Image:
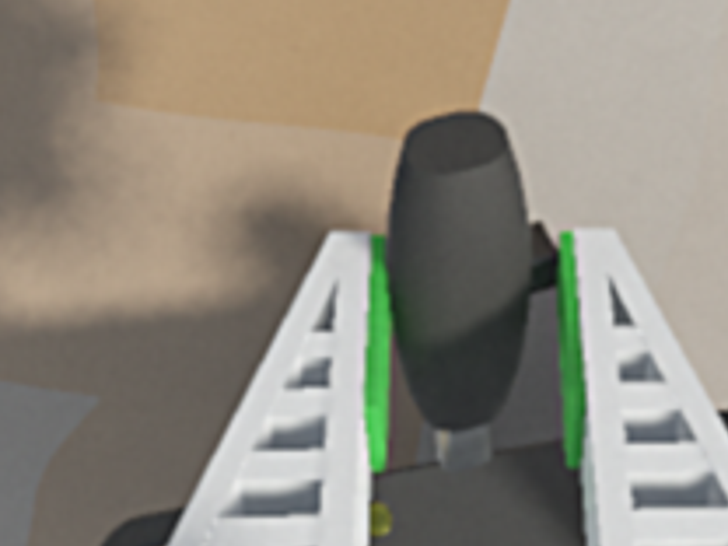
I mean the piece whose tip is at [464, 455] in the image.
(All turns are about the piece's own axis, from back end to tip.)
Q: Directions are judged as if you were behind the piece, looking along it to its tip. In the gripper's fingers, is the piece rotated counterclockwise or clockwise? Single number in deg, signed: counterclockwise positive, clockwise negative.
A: 19
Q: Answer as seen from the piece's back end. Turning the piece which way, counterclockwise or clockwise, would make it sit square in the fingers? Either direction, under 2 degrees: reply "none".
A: Clockwise
